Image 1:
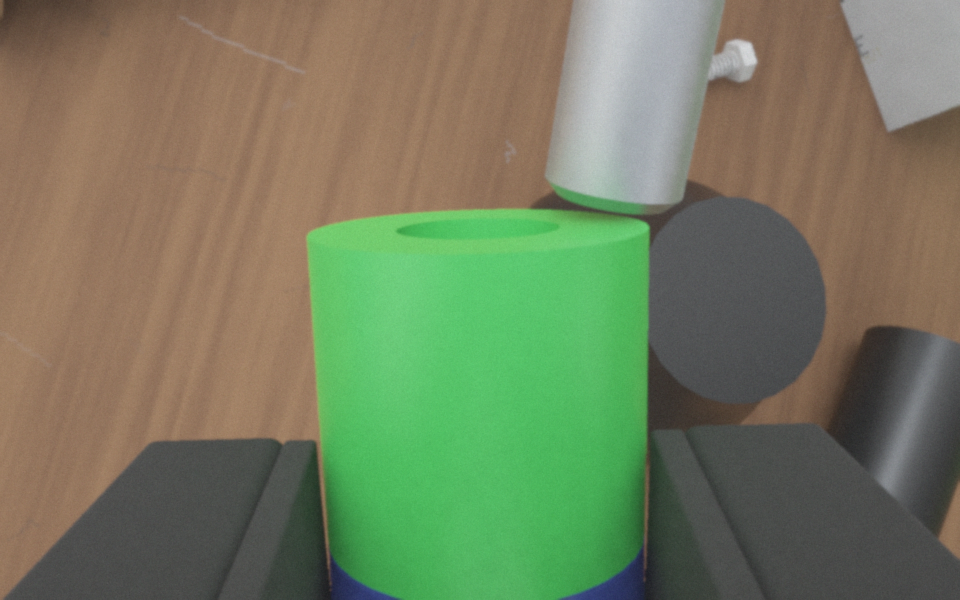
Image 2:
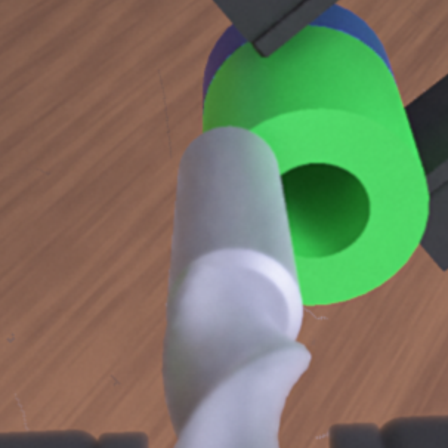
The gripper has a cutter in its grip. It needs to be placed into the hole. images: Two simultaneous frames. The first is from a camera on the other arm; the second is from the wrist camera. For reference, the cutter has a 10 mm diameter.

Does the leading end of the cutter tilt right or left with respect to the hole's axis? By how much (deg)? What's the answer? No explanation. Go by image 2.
1° left
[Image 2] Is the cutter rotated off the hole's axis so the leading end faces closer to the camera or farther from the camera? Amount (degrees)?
12° farther
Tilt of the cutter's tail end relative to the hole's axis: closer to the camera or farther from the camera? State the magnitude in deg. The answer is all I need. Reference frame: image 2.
12° closer
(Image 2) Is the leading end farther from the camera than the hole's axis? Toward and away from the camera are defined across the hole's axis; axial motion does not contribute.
no
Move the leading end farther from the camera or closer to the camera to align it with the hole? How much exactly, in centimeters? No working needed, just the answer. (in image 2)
0.61 cm farther
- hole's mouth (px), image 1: [477, 227]
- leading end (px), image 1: [610, 199]
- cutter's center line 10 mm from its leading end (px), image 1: [637, 59]
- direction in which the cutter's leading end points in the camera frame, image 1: [-0.14, 0.94, 0.32]
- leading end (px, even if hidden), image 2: [228, 172]
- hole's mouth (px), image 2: [315, 211]
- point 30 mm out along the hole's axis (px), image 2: [342, 389]
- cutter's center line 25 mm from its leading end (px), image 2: [231, 258]
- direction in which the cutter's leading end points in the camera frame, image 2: [0.00, -0.33, 0.94]
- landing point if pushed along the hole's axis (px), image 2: [228, 166]
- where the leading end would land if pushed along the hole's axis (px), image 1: [610, 217]
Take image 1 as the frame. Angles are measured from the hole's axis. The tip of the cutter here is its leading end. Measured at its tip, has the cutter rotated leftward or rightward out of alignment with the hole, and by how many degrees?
Leftward, 10°
